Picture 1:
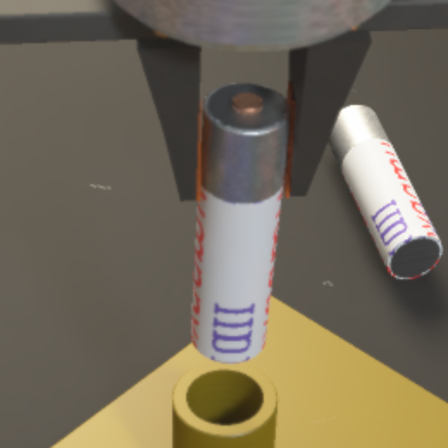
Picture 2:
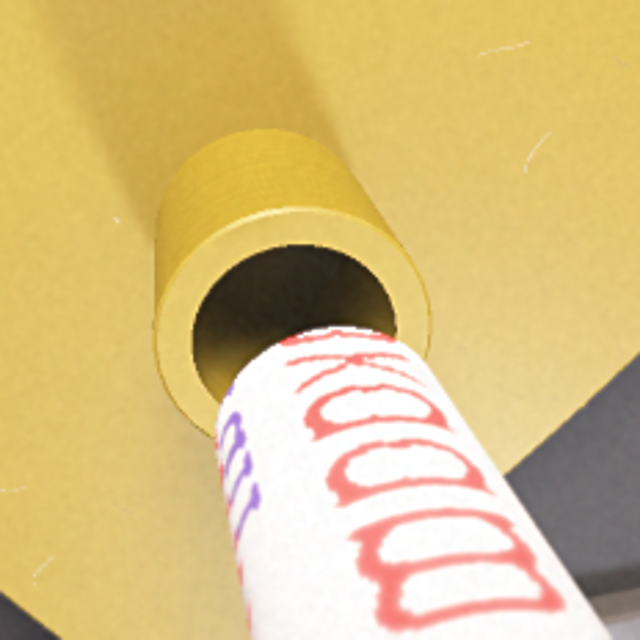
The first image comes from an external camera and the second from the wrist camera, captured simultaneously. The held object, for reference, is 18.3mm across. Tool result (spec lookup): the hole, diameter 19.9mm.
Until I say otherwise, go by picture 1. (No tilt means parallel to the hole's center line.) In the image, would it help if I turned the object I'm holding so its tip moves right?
Yes
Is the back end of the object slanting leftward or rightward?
It slants rightward.
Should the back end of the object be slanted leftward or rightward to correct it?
It should be slanted leftward.
